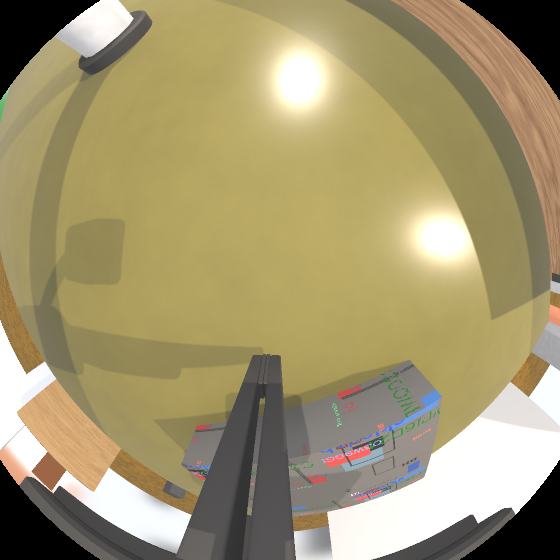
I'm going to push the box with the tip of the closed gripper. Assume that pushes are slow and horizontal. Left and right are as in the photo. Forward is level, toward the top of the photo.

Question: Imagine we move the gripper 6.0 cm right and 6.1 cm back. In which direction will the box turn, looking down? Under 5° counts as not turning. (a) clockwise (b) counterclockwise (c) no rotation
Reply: a

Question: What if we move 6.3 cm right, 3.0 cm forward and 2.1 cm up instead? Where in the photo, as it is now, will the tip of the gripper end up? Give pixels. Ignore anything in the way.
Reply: (398, 326)

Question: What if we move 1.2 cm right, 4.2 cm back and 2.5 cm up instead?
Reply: (287, 439)

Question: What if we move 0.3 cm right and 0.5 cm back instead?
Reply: (272, 369)

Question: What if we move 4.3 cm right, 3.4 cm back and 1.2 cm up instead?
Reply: (337, 413)

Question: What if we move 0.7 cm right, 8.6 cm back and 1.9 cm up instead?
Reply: (279, 462)
